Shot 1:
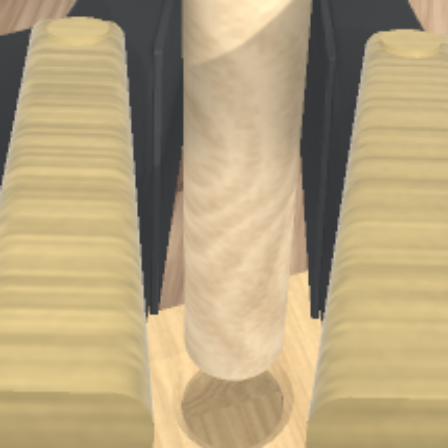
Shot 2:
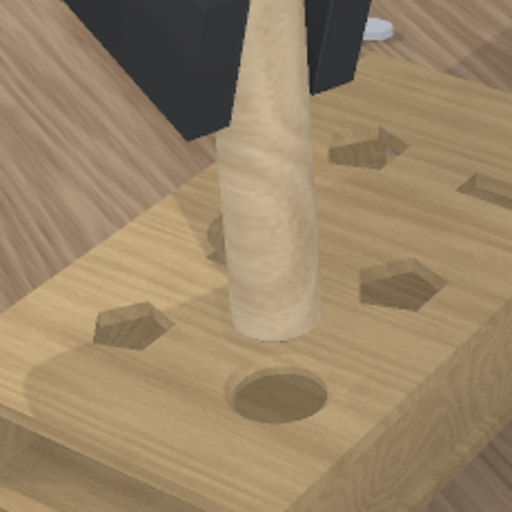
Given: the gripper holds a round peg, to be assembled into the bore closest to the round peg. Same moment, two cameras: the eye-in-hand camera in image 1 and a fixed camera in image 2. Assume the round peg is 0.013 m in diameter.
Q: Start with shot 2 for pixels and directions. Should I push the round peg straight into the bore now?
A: Yes. It's lined up and straight, so push it straight in.
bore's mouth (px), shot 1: (233, 397)
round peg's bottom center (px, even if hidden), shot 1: (234, 341)
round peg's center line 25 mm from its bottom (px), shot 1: (239, 214)
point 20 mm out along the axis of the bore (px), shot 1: (236, 307)
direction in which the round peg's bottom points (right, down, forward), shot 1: [-0.07, 0.78, 0.62]
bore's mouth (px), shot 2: (279, 387)
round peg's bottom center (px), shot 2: (276, 320)
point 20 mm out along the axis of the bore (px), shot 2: (271, 277)
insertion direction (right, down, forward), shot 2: [0.00, 0.83, 0.55]
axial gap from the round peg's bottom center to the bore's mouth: 12.5 mm
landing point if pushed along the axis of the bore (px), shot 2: (281, 388)
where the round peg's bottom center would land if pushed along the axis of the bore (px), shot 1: (232, 395)
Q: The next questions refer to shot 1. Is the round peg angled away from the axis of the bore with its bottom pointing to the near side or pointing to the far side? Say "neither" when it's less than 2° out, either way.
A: neither
